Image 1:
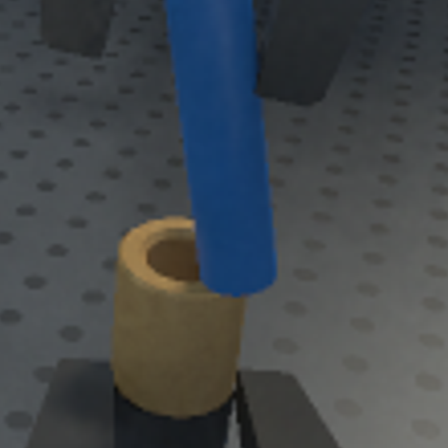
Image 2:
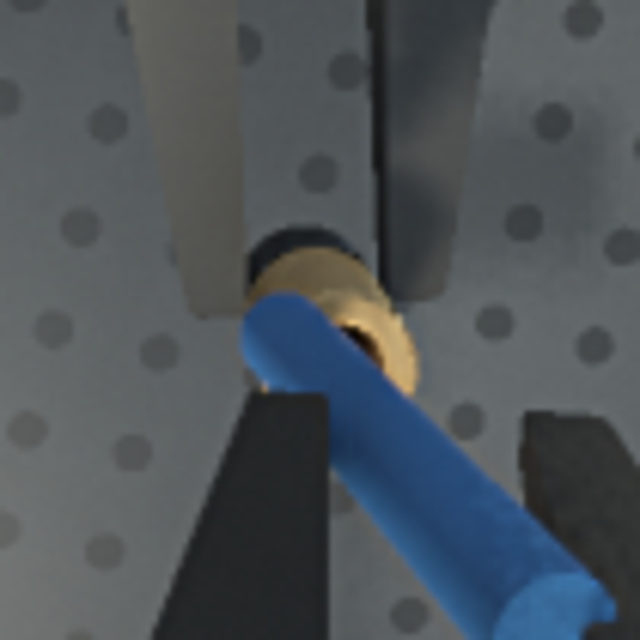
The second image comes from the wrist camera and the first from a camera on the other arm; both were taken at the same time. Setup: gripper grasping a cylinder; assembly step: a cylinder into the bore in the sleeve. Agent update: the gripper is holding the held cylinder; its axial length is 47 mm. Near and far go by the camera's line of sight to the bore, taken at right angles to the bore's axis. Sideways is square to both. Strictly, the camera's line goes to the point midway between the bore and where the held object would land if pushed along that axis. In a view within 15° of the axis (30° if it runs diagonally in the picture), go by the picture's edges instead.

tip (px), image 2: (281,334)
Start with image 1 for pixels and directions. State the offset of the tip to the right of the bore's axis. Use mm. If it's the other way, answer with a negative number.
5.4
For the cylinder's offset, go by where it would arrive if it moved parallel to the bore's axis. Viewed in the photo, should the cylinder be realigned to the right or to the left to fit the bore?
Left
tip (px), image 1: (238,273)
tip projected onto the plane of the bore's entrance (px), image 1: (237,280)
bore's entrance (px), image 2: (340,370)
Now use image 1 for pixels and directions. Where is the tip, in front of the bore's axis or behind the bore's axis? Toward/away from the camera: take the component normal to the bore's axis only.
in front
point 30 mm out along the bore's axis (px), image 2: (415,528)
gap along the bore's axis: 0.9 mm
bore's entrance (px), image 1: (184,253)
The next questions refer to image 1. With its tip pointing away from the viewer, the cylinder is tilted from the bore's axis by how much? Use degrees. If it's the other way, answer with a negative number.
-1
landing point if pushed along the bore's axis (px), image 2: (280,331)
